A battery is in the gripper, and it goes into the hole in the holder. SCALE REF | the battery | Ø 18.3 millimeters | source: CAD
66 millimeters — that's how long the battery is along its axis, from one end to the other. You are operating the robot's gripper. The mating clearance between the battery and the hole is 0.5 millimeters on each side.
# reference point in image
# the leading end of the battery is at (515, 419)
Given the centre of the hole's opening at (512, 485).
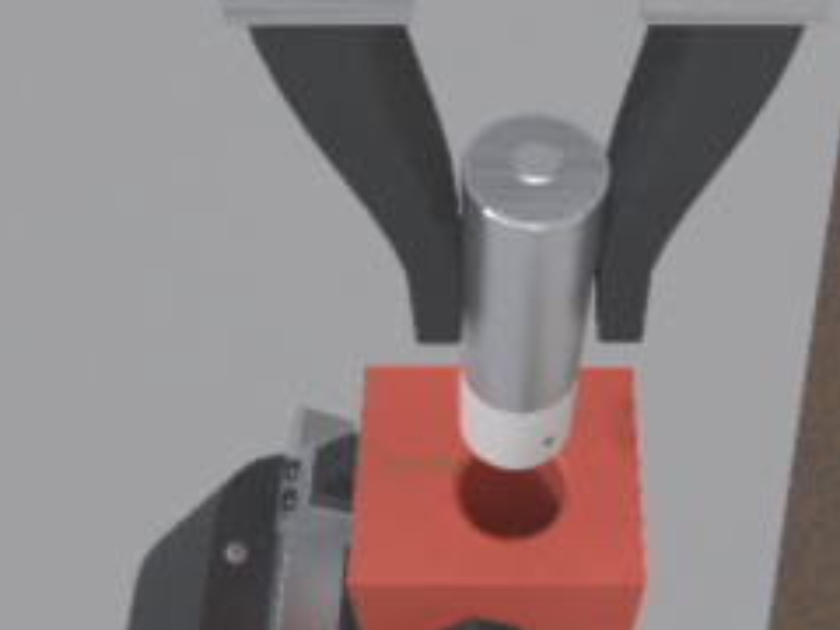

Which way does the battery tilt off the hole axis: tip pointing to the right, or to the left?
left
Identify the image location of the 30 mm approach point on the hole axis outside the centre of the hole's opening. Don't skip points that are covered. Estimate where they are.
(514, 404)
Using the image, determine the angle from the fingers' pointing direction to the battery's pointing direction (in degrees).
3.0
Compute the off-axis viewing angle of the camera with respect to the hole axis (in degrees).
25.1
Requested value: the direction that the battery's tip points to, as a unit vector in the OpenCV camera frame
[-0.06, 0.56, 0.82]
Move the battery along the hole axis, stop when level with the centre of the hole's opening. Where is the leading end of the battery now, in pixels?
(514, 475)
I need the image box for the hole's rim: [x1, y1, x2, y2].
[459, 438, 566, 535]
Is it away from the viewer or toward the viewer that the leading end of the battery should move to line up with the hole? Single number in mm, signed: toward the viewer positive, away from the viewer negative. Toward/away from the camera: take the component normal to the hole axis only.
+2.1
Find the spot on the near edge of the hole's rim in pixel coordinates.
(511, 536)
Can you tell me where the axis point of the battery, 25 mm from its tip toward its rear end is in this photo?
(521, 340)
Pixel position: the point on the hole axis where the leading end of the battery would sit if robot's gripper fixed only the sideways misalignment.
(513, 431)
